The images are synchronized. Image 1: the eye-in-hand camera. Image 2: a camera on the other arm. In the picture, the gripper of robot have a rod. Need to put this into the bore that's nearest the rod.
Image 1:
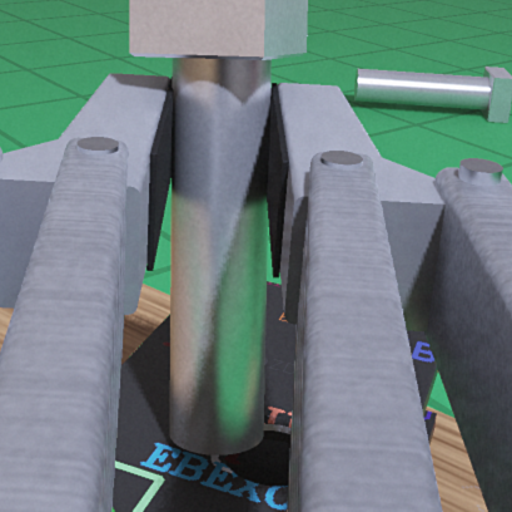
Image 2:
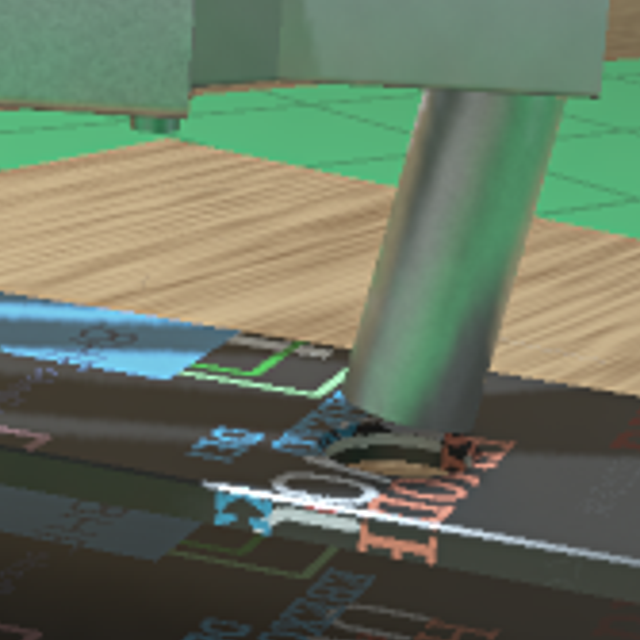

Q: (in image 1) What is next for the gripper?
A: Tilt the rod's top 3.0° to the right and 11.1° nearer to the camera, pivoting on its tip. Shift the rod 8.8 mm to the right and 0.6 mm nearer to the camera. Then push it straight in.
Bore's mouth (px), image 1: (272, 448)
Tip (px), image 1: (216, 432)
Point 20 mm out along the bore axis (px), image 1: (282, 335)
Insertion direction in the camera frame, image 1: [-0.05, 0.95, 0.32]
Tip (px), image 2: (406, 407)
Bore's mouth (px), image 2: (399, 448)
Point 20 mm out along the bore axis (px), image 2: (414, 260)
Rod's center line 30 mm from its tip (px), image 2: (483, 138)
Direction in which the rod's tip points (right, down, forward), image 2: [-0.27, 0.95, 0.14]
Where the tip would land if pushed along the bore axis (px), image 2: (405, 422)
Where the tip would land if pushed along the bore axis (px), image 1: (216, 441)
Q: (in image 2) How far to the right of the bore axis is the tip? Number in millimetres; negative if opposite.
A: 0.4
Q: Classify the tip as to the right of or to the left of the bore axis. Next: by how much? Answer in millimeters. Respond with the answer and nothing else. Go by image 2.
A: Right, 0.4 mm
